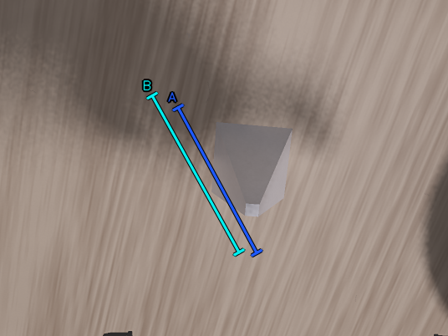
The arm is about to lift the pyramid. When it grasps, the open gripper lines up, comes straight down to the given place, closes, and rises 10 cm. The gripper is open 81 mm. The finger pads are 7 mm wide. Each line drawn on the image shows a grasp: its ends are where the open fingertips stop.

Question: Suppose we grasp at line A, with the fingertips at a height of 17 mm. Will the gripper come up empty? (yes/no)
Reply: yes
